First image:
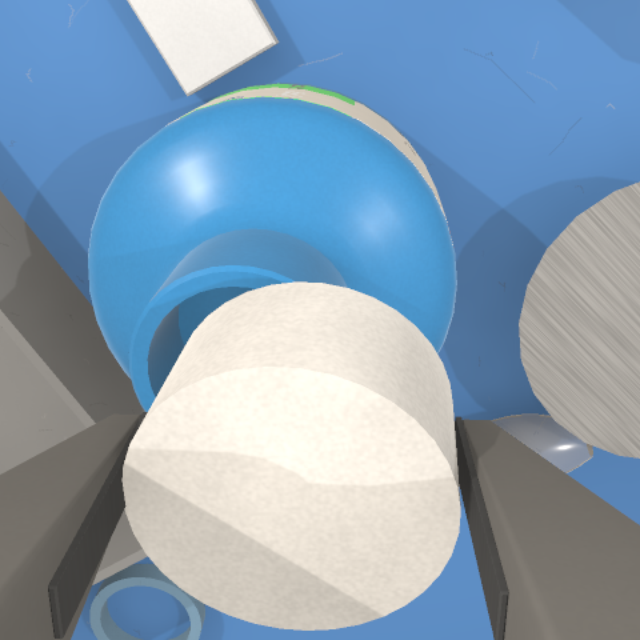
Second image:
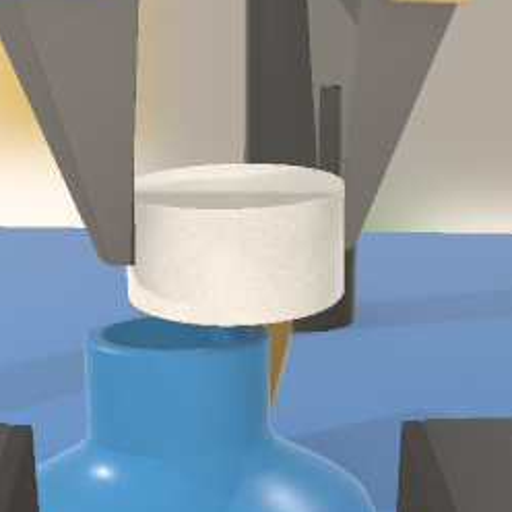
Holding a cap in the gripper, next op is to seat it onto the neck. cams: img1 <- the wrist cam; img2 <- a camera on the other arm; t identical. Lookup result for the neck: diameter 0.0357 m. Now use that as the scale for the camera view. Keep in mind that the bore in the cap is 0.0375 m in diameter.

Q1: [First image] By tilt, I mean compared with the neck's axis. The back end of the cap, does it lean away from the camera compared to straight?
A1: Yes

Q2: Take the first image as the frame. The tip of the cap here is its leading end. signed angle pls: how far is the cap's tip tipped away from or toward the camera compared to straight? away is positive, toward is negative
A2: -6°

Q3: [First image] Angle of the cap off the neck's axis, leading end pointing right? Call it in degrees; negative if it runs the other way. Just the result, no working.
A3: 2

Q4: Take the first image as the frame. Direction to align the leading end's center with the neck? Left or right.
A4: Left
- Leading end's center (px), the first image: (312, 405)
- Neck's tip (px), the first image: (239, 372)
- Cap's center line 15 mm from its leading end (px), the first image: (297, 475)
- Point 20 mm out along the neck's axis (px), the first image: (211, 446)
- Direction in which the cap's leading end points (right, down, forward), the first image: [0.07, -0.40, 0.92]
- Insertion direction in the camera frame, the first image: [0.02, -0.31, 0.95]
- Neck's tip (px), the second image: (176, 331)
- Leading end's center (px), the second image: (235, 291)
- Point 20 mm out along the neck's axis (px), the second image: (173, 228)
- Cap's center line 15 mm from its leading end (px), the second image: (233, 216)
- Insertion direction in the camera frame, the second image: [0.03, 0.98, 0.20]
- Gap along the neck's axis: 7 mm
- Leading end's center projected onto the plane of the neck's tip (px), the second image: (236, 325)
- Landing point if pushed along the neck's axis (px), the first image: (316, 383)

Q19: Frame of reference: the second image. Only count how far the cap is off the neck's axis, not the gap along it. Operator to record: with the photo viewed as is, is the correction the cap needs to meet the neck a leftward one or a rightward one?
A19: Leftward
